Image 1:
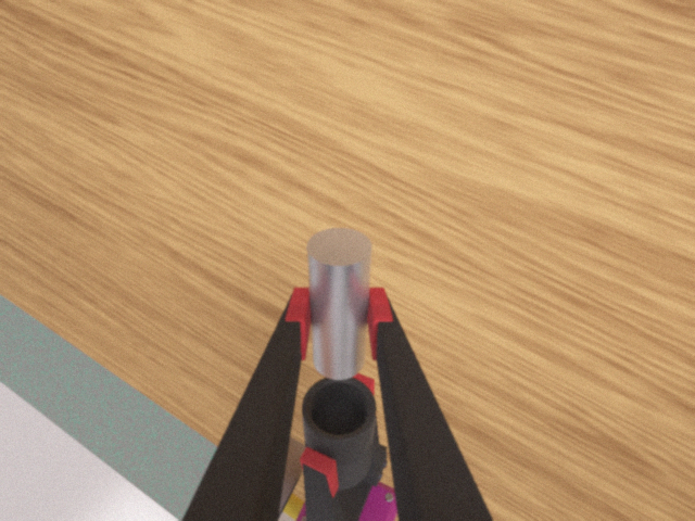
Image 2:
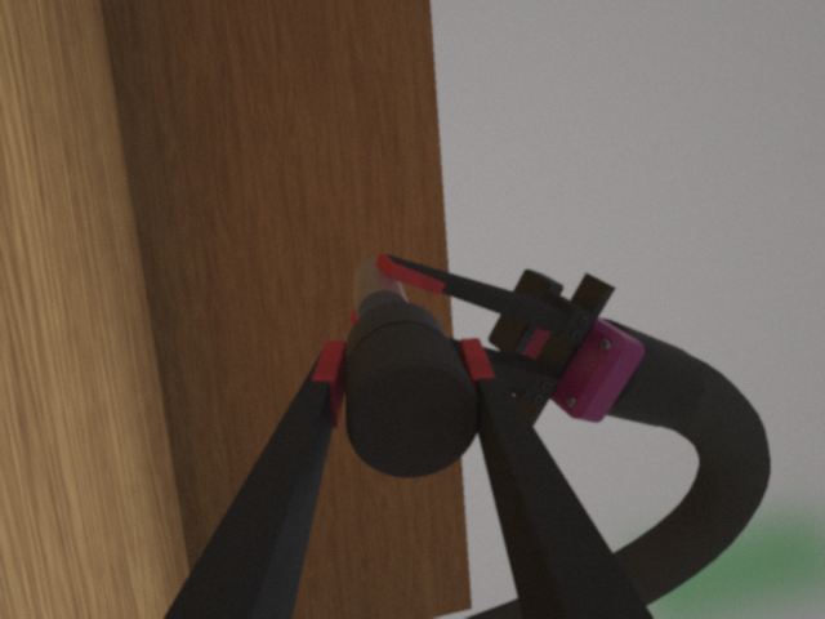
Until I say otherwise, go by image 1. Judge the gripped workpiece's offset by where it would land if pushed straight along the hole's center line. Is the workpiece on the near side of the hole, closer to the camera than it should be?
No
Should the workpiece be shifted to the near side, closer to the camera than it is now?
Yes
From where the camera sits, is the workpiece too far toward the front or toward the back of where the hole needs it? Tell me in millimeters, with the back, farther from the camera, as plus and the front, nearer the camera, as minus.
+2.1 mm
